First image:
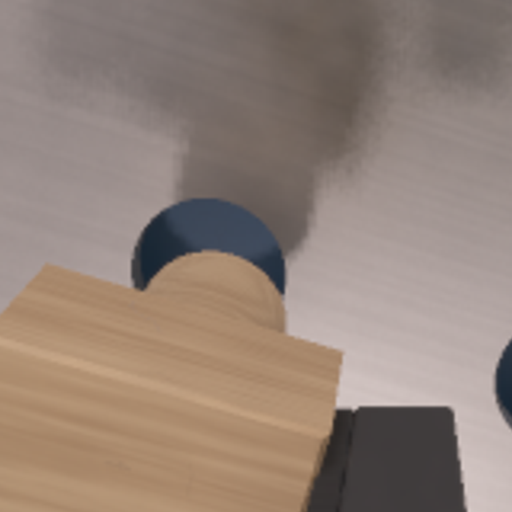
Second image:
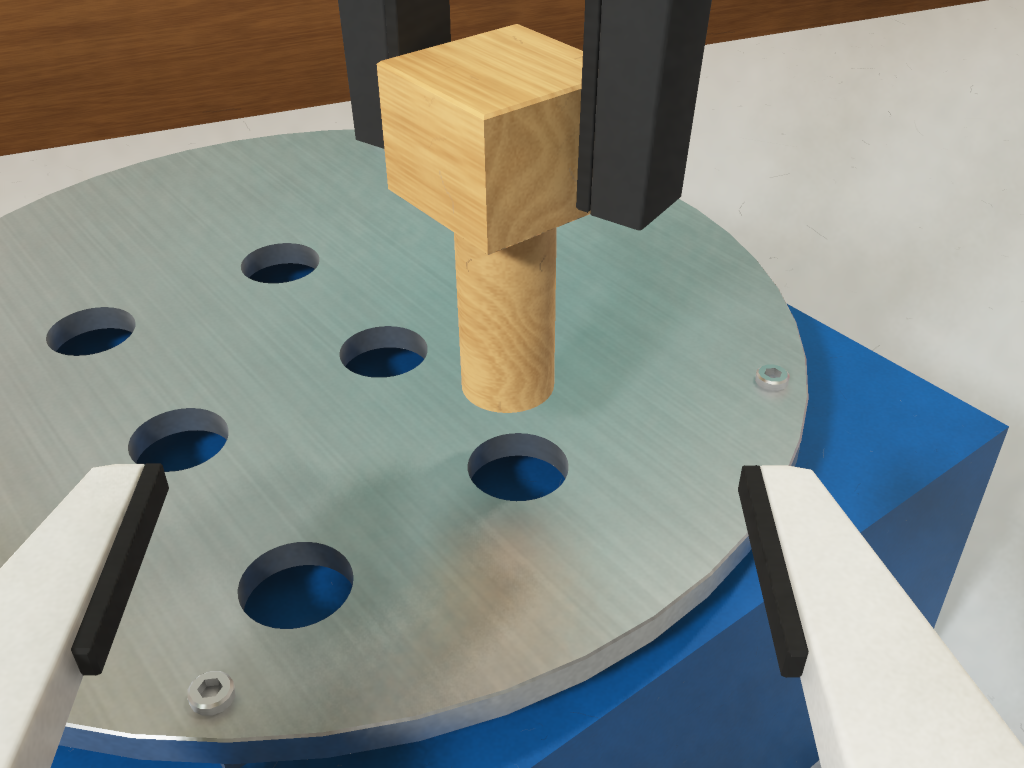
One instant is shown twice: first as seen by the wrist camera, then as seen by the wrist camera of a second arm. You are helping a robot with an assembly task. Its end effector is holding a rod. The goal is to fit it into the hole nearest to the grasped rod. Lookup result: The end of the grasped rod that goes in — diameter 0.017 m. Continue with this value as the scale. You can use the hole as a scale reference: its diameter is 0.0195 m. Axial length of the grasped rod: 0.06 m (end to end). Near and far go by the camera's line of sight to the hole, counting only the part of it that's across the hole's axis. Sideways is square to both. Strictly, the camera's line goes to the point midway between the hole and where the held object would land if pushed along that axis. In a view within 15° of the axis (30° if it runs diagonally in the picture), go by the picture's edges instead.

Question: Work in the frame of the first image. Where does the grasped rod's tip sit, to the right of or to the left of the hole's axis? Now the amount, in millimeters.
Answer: 3.1 mm right
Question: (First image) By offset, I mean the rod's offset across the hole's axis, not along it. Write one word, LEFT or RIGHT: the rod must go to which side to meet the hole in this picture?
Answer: LEFT
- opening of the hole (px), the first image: (208, 274)
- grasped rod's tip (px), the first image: (213, 323)
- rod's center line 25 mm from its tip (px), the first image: (181, 395)
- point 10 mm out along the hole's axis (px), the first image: (197, 295)
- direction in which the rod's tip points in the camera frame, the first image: [-0.02, -0.36, 0.93]
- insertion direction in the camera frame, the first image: [-0.01, -0.36, 0.93]
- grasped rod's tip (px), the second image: (507, 383)
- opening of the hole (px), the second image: (518, 465)
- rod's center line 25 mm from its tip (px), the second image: (505, 266)
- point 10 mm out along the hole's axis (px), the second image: (517, 425)
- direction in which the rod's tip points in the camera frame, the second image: [0.01, 0.79, 0.61]
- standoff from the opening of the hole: 18.0 mm
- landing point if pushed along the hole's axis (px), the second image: (508, 457)
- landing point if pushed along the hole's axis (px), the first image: (232, 282)
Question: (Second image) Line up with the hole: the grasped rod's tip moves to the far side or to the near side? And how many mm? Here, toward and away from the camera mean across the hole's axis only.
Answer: 2.5 mm to the near side
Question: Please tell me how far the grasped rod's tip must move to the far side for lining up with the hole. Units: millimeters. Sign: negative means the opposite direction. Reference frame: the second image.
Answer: -2.5
